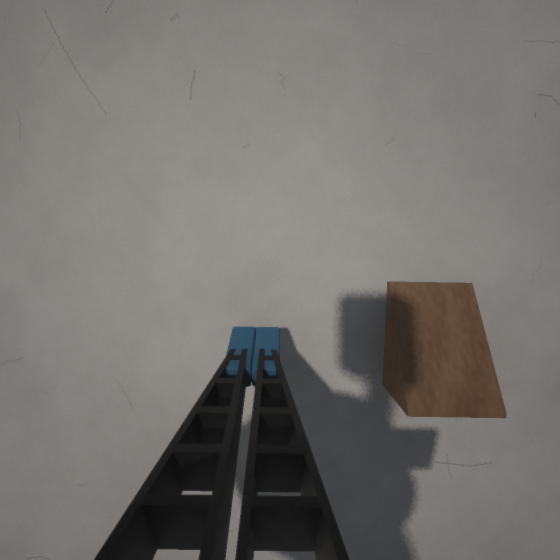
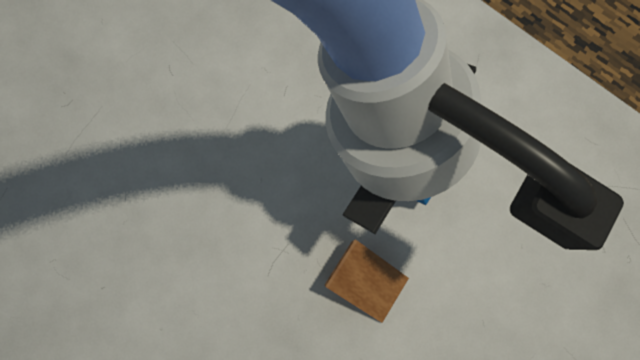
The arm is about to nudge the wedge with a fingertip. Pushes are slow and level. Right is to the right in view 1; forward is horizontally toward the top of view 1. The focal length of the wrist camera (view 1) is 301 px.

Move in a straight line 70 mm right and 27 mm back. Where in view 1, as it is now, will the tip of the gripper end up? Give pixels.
(410, 393)

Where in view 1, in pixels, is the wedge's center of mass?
(434, 355)

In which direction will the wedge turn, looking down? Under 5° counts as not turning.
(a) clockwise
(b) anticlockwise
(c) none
b
